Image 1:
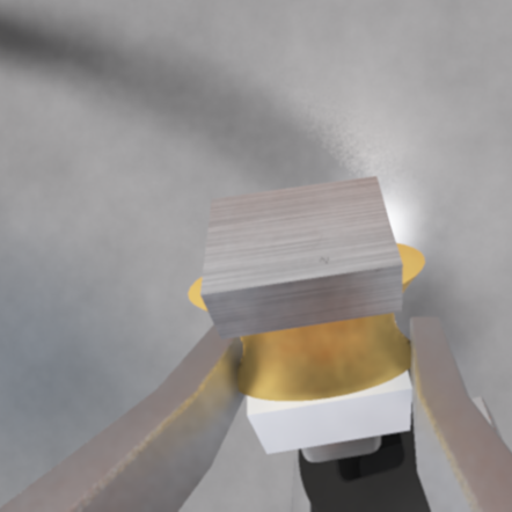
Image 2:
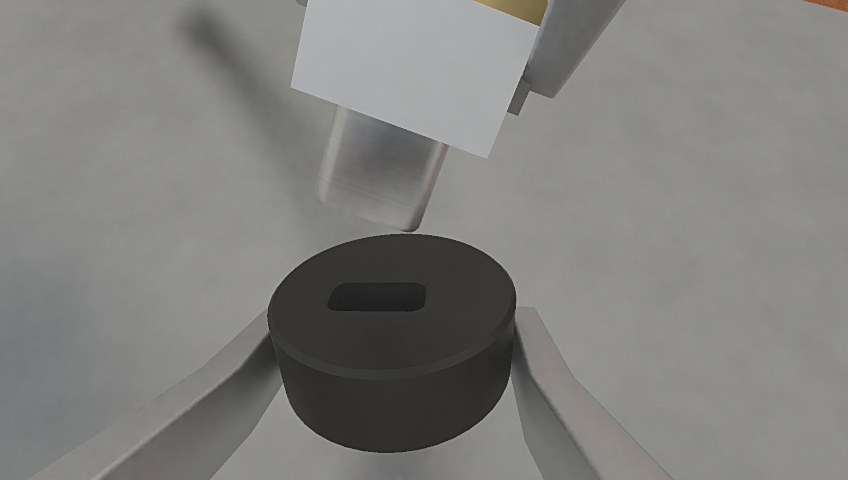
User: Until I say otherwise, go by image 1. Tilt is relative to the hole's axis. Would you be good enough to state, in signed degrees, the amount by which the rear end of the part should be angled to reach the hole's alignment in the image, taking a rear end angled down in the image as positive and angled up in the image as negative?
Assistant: +17°

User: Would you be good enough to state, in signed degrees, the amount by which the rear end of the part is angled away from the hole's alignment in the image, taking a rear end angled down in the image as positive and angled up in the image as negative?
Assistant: -17°

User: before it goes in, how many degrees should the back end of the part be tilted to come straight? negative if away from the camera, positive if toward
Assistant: -13°

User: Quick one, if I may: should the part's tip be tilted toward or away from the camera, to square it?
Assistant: Toward

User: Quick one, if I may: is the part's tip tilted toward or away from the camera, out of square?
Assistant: Away

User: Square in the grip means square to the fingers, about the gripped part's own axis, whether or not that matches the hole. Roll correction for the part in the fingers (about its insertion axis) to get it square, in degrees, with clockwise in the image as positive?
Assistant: 11°

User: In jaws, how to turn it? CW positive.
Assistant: +11°
